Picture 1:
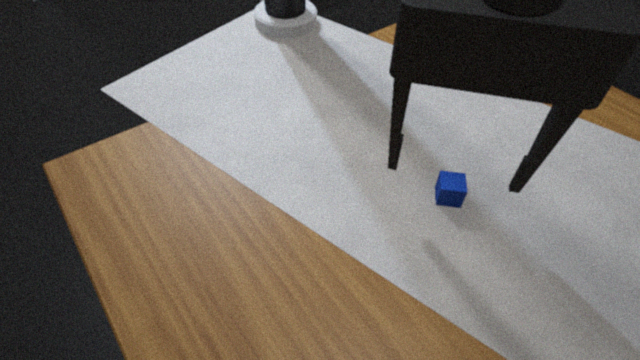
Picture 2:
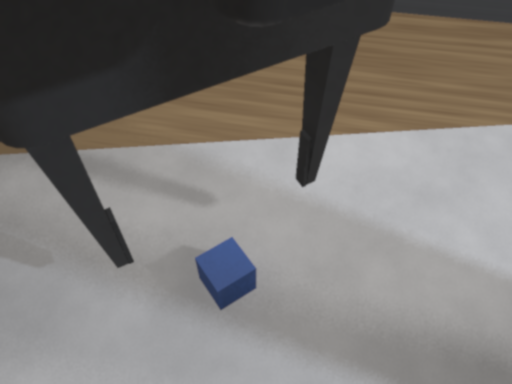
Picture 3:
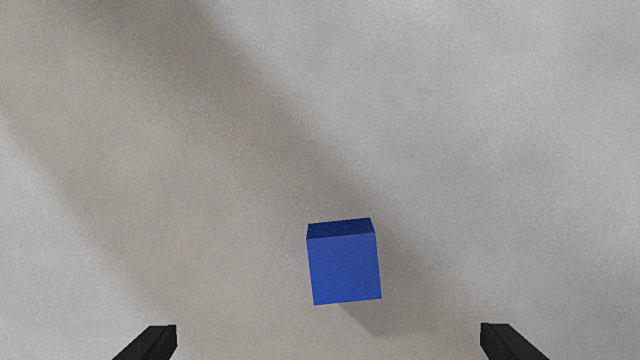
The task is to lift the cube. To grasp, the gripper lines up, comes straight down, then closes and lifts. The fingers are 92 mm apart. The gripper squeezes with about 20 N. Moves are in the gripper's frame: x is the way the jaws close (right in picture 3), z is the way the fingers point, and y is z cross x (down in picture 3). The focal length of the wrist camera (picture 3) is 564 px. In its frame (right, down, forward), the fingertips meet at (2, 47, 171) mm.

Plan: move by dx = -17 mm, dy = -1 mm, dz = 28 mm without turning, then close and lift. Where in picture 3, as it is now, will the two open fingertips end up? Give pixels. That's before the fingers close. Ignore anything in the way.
(150, 300) and (410, 298)

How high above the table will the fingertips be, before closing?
13 mm

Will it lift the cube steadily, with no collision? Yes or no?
No

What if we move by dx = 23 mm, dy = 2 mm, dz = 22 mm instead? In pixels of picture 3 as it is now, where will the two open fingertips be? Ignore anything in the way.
(260, 311) and (528, 309)

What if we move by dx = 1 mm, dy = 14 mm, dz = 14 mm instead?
(192, 356) and (469, 355)

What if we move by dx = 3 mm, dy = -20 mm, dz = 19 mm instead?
(198, 254) and (475, 252)
